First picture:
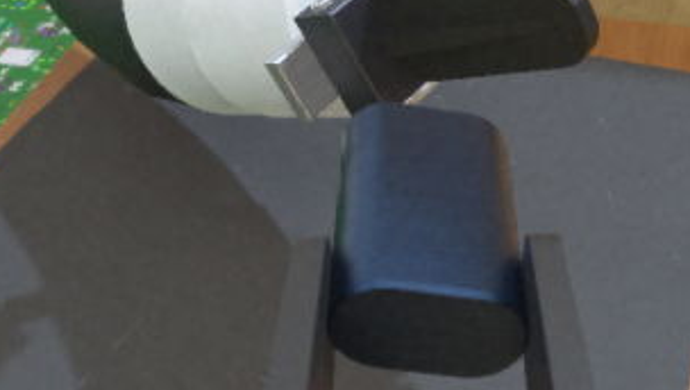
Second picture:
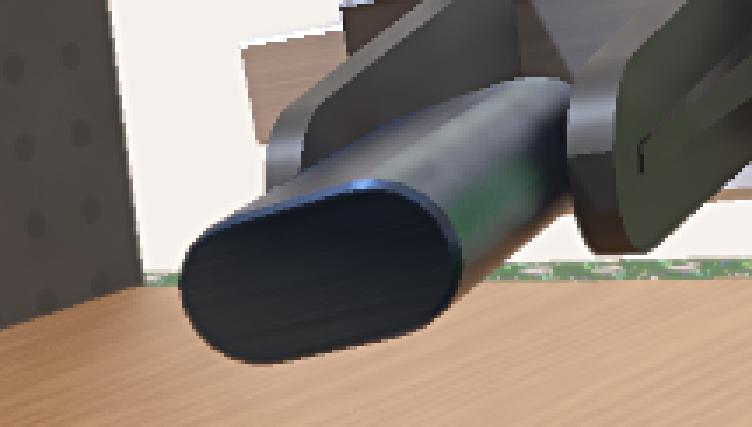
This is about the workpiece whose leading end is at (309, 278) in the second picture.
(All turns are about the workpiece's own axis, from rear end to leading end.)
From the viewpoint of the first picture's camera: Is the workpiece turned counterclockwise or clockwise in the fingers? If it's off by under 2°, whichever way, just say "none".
Clockwise

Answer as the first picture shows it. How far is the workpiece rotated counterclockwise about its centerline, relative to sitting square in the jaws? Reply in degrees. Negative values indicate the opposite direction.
-10

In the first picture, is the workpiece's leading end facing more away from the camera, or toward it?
Away

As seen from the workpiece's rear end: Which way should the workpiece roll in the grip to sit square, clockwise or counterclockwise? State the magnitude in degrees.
10° counterclockwise

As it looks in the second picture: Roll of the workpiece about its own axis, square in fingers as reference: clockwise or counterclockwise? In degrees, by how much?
10° counterclockwise
